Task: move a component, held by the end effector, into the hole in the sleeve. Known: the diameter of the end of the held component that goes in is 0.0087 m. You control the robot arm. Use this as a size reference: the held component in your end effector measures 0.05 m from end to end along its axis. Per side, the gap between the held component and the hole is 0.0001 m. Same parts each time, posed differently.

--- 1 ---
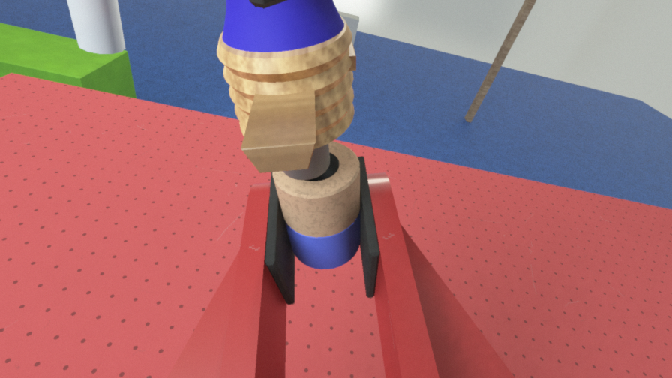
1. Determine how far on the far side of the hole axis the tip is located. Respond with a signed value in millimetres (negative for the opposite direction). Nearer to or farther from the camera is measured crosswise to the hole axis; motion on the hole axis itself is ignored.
-2.9

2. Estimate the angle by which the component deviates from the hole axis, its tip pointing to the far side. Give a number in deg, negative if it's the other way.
-1.2

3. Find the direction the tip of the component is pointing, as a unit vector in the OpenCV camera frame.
[0.06, 0.72, 0.69]

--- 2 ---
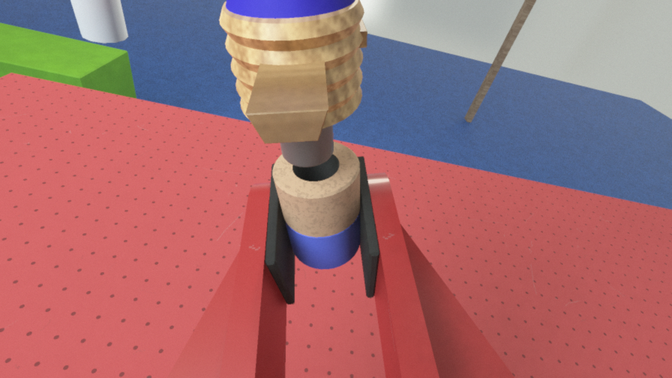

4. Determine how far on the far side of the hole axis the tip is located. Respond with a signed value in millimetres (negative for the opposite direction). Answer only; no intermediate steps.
-3.6

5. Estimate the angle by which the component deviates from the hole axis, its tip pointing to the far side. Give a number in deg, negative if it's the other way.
-2.0

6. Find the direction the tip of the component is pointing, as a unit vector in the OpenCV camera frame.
[0.03, 0.74, 0.68]

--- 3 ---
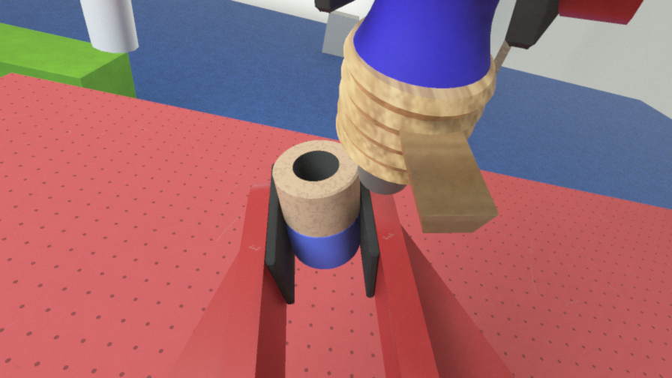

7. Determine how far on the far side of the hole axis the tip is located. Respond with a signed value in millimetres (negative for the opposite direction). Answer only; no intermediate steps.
-6.5

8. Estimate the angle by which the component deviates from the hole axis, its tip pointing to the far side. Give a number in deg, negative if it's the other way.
+7.3

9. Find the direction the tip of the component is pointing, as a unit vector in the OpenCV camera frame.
[-0.08, 0.61, 0.79]

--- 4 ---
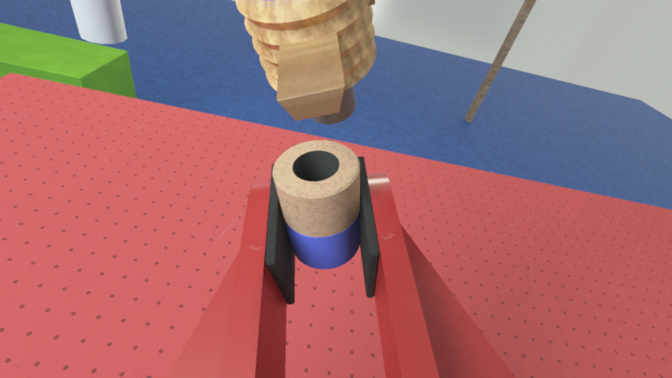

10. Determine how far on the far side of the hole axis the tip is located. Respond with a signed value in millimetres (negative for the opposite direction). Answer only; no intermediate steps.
+4.9

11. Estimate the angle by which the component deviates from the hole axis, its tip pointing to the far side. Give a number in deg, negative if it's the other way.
+8.2

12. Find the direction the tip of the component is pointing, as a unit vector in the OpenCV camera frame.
[0.19, 0.58, 0.79]

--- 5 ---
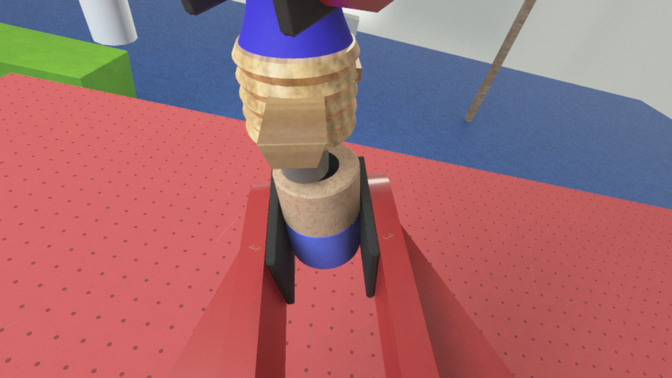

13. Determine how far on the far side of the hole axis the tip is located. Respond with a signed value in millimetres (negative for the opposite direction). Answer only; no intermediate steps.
-1.9

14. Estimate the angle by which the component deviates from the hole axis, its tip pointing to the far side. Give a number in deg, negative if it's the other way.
-3.0

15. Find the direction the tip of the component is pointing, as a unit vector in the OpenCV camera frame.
[-0.01, 0.75, 0.66]

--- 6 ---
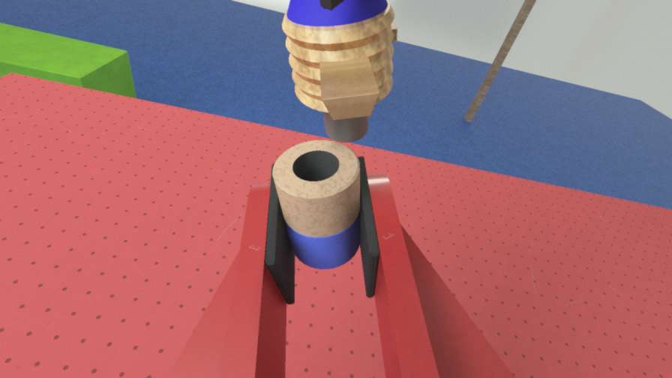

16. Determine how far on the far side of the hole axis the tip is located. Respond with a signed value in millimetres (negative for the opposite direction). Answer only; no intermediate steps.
+7.9

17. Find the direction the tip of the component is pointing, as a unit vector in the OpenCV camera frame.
[0.10, 0.70, 0.70]

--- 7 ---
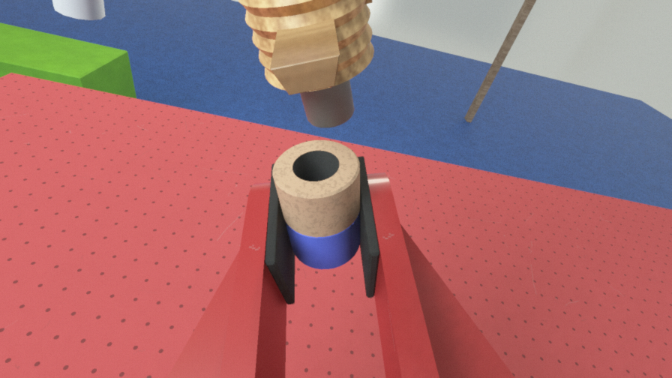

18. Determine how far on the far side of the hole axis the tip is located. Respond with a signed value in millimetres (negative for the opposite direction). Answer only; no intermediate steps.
+4.1

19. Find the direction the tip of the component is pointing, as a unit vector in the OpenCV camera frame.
[0.18, 0.69, 0.70]
